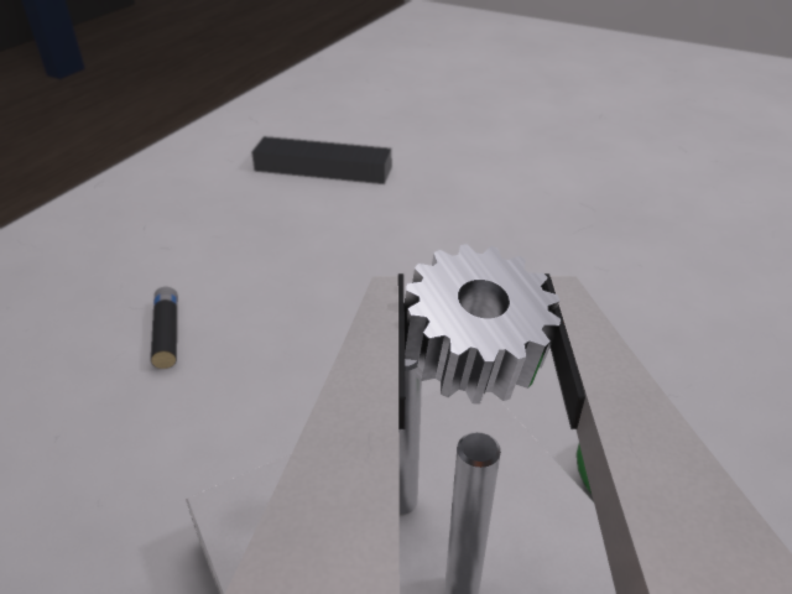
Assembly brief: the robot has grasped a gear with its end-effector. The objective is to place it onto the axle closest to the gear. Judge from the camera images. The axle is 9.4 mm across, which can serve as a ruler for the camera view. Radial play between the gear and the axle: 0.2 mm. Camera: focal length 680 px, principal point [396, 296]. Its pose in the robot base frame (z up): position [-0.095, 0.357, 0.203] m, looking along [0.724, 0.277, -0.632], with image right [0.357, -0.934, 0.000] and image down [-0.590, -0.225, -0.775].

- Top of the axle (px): [479, 446]
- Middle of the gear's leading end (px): [471, 342]
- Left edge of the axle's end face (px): [461, 444]
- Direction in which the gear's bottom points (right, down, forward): [-0.08, 0.67, 0.74]
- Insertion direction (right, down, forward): [0.00, 0.78, 0.63]
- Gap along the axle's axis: 2.25 cm
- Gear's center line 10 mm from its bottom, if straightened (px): [475, 304]

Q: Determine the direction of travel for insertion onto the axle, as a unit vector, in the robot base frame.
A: [0.00, 0.00, -1.00]

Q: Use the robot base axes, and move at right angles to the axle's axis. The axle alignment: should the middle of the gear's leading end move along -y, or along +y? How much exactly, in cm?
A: 0.53 cm -y

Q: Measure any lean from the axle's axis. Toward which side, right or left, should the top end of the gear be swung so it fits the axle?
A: left

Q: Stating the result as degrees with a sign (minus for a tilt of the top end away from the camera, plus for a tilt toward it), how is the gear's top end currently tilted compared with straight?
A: +8°

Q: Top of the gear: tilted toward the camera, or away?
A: Toward

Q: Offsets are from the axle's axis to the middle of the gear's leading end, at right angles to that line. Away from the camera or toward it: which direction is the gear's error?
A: Away from the camera.

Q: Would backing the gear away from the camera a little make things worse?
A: Yes

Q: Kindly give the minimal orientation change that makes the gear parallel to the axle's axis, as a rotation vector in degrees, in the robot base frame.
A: [-8, 6, 0]

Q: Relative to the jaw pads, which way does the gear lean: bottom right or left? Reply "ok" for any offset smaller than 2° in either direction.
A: Left
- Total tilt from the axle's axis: 10°
